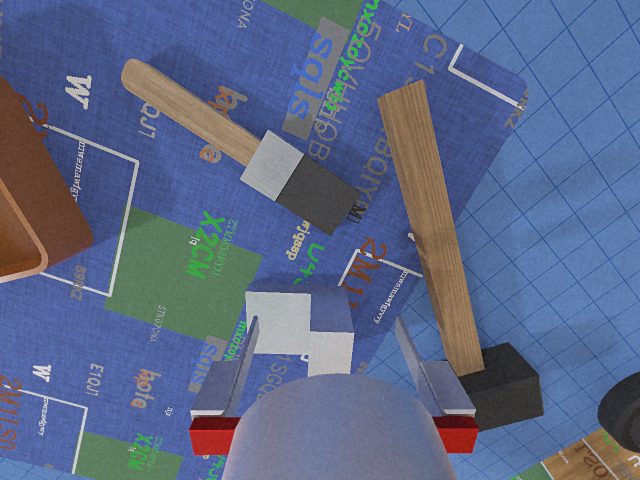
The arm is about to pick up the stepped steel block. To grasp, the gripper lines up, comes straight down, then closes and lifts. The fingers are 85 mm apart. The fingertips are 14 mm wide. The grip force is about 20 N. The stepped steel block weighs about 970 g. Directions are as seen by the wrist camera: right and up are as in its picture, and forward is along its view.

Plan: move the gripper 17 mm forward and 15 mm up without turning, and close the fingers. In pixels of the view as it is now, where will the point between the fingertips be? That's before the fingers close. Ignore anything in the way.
(327, 295)

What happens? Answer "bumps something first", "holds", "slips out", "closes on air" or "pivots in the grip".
closes on air

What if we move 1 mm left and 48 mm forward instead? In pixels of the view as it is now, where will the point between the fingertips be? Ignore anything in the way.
(324, 306)

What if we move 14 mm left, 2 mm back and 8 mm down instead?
(305, 339)

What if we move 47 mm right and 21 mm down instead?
(402, 359)

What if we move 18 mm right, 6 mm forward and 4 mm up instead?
(355, 315)
